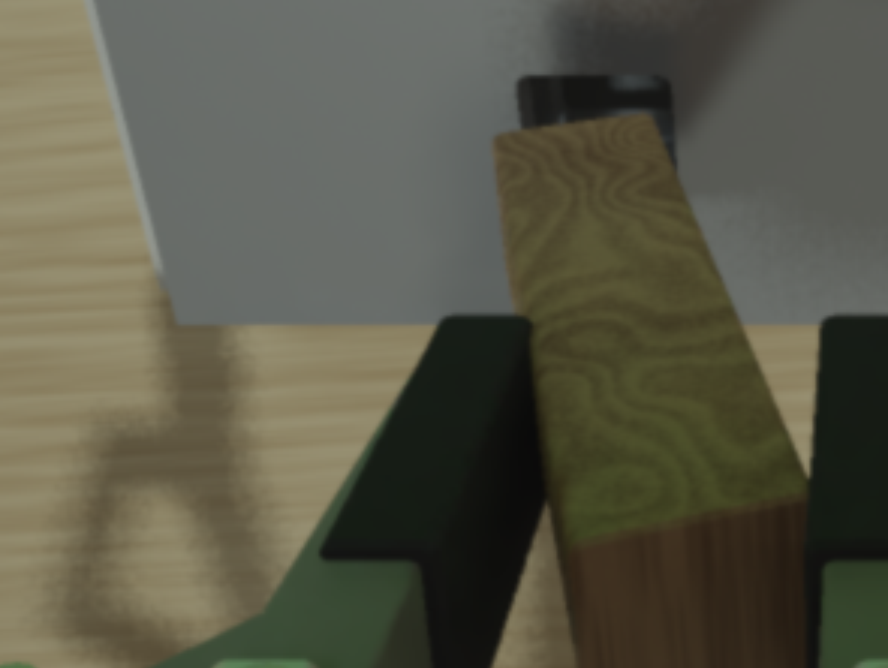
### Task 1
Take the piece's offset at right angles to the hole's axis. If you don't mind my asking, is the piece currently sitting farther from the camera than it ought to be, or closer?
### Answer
closer
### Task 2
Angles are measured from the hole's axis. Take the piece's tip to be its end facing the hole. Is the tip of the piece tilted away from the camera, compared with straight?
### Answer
Yes
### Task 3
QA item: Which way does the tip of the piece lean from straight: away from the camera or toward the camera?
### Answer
The tip leans 12° away from the camera.
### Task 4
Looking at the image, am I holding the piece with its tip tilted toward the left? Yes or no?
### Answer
Yes
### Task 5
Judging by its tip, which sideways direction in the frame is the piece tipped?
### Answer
Left
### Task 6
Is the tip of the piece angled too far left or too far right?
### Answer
Too far left
